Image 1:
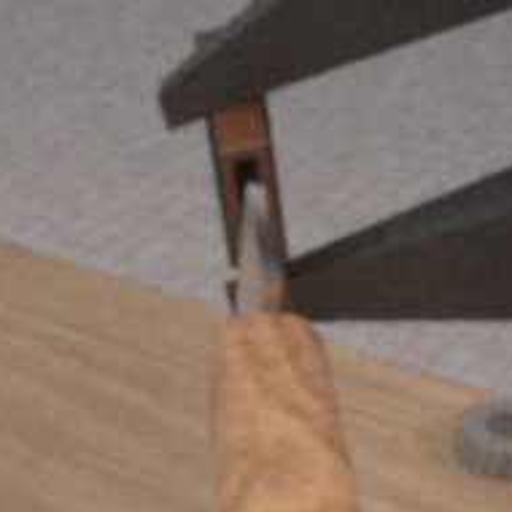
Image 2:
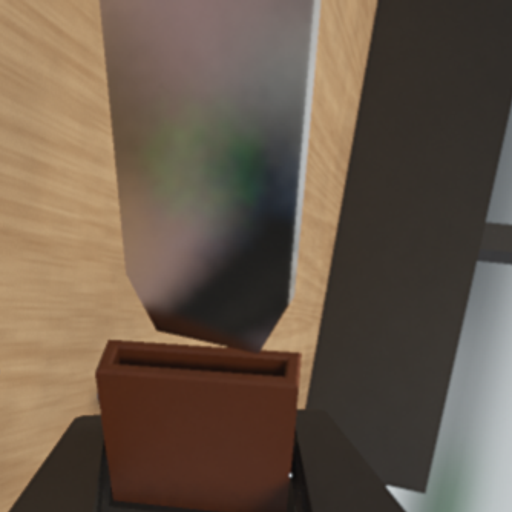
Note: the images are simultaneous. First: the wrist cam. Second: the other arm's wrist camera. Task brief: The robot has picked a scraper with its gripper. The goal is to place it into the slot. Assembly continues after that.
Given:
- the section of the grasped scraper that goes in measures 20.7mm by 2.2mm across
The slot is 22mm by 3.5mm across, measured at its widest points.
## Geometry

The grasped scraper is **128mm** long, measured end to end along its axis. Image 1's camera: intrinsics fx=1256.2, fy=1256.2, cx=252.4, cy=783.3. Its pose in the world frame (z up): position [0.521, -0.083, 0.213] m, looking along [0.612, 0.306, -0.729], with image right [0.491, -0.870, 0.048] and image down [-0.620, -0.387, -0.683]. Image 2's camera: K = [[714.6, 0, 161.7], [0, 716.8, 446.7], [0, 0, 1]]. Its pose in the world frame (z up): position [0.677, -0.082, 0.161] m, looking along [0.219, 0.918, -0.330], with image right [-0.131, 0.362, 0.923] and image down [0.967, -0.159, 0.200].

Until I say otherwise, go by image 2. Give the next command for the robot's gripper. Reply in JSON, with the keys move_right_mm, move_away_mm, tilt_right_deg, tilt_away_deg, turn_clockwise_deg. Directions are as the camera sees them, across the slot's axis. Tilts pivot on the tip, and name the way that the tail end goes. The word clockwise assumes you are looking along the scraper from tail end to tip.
{"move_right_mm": -1.2, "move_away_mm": -1.4, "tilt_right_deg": 0, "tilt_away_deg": 0, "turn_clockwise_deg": -14}
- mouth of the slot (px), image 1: [256, 237]
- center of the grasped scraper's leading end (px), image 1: [245, 238]
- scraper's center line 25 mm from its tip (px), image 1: [256, 314]
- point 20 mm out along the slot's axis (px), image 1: [265, 295]
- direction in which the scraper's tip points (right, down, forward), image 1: [-0.06, -0.70, 0.71]
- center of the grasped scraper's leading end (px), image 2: [207, 340]
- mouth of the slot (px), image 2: [198, 360]
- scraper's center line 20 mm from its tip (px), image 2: [206, 186]
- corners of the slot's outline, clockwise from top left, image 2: [117, 346], [286, 358], [285, 375], [111, 362]
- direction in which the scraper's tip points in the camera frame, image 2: [0.05, 0.72, 0.69]
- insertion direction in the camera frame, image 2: [0.05, 0.72, 0.69]
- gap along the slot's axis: 2 mm
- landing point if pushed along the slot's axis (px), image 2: [207, 353]
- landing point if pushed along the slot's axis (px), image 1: [244, 233]

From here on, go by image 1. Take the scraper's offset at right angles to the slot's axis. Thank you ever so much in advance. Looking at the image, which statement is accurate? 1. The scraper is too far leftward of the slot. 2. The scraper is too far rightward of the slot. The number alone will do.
1

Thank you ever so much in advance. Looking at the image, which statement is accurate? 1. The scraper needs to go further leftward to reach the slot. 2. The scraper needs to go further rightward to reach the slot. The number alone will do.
2

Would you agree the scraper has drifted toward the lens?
Yes

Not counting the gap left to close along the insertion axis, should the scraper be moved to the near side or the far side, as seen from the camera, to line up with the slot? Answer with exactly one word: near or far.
far
